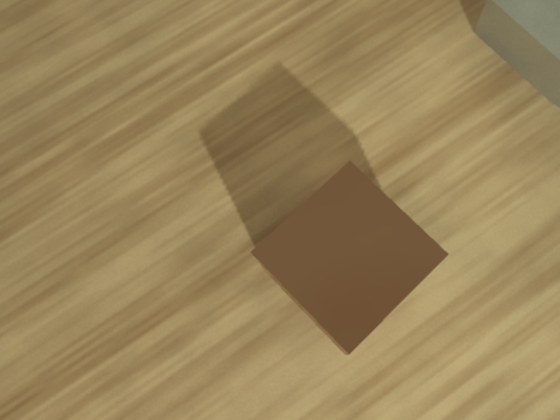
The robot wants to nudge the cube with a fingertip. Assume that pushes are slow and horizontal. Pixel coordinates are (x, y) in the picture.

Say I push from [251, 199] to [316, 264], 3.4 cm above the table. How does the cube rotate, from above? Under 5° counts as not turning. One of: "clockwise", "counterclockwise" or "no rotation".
counterclockwise
